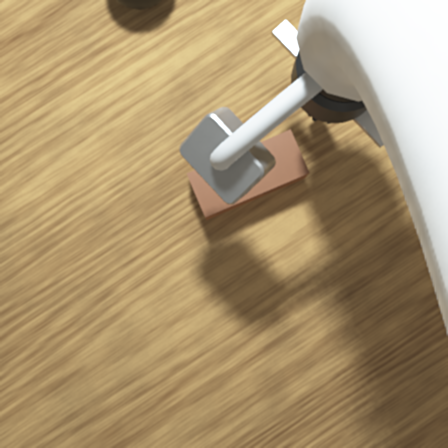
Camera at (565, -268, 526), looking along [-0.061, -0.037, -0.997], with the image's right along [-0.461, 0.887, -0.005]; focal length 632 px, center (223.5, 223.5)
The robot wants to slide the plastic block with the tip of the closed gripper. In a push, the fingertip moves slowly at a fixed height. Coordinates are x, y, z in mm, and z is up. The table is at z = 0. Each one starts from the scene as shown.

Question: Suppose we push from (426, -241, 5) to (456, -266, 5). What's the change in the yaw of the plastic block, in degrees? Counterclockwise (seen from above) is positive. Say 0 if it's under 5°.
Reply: 0

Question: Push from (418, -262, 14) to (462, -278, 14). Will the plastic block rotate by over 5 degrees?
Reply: No.

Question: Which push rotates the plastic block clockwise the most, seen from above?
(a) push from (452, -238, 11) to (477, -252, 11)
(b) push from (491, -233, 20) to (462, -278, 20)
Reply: (a)

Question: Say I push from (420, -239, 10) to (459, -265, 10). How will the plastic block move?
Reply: It slides along with almost no turn.

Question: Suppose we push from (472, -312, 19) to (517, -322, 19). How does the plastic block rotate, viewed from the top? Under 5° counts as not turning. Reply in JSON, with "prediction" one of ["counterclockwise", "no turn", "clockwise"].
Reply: {"prediction": "counterclockwise"}

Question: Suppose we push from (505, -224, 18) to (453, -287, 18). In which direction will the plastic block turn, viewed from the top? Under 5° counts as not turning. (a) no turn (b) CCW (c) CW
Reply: b

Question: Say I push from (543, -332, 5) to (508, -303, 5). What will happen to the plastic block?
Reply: It slides along with almost no turn.

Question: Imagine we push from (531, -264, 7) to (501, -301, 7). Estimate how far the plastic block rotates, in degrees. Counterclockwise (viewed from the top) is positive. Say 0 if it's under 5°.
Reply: -29

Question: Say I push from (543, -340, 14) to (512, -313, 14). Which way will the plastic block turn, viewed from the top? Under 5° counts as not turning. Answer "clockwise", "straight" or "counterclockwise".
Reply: straight
